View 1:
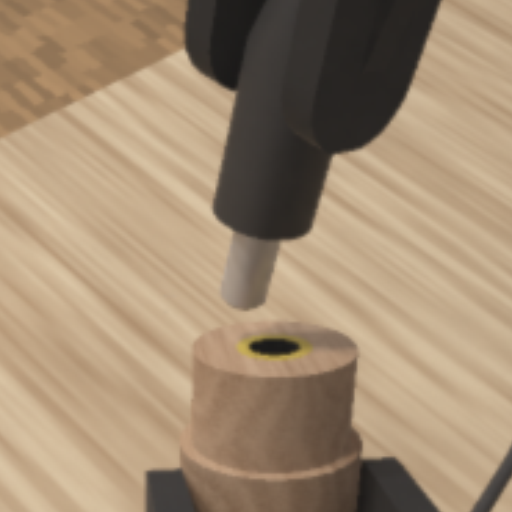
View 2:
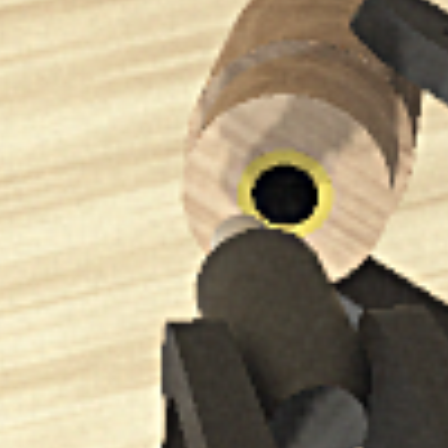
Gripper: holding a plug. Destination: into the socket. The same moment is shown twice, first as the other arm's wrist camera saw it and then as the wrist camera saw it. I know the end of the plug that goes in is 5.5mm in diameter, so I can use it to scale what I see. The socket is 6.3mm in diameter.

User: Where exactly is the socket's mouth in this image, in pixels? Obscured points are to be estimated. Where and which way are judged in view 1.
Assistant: (274, 347)

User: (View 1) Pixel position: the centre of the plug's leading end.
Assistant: (241, 301)

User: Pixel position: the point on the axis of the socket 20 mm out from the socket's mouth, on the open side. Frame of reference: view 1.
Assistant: (282, 173)

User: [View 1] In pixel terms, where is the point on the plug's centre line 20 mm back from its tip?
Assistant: (282, 136)

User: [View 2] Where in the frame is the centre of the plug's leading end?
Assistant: (239, 238)

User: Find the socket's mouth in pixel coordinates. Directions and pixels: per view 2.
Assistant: (284, 195)

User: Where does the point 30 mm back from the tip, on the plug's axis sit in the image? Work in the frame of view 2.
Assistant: (301, 390)

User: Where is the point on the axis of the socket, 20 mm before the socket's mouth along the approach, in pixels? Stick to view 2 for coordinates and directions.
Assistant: (258, 282)

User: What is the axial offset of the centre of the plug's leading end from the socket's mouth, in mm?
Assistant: 5.2 mm

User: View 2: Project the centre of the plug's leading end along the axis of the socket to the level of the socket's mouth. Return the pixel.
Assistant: (246, 216)

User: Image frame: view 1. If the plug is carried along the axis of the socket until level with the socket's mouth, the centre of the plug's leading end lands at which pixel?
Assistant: (239, 343)

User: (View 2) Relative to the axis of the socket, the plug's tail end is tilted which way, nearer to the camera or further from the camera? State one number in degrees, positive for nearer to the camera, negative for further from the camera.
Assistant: +4

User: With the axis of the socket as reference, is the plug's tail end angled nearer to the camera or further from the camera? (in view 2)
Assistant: Nearer

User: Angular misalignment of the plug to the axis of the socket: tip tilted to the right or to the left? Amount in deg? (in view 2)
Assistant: Left, 16 degrees

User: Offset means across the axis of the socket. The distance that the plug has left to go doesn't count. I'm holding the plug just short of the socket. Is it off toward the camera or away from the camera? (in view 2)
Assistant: It's off away from the camera.
